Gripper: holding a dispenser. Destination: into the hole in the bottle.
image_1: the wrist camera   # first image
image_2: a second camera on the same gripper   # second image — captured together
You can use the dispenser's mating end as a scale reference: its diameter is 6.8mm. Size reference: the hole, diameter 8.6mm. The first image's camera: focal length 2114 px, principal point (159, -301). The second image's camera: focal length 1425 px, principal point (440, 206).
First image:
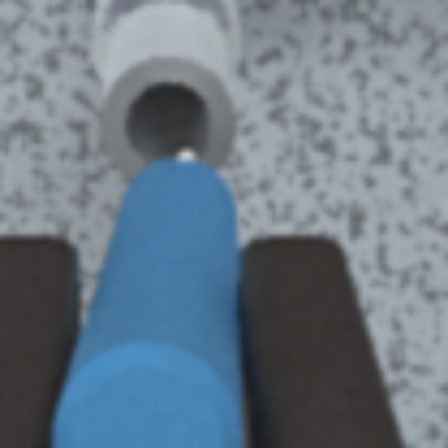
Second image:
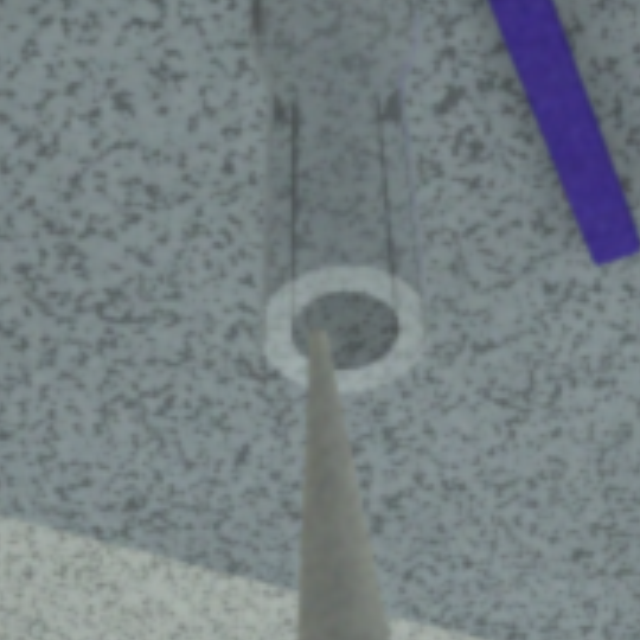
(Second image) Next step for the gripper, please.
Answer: Swing the dispenser's back end 2° to the left and 4° toward the viewer, pivoting on its tip. Shift the dispenser 2.1 mm to the right and 2.4 mm away from the viewer. Then push it straight in.
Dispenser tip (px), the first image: (186, 157)
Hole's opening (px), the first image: (168, 125)
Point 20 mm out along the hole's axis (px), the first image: (169, 171)
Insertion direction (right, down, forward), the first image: [0.00, -0.01, 1.00]
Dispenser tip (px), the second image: (318, 333)
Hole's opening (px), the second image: (345, 331)
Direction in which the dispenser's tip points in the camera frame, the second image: [-0.12, -0.66, 0.74]
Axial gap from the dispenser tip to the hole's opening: 2.8 mm
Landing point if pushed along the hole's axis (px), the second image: (317, 310)
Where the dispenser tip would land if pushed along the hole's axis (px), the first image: (186, 151)
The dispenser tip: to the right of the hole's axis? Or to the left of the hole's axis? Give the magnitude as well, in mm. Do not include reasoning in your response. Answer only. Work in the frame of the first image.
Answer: Right, 1.8 mm
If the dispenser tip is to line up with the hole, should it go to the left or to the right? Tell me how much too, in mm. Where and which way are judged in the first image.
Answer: Left, 1.8 mm
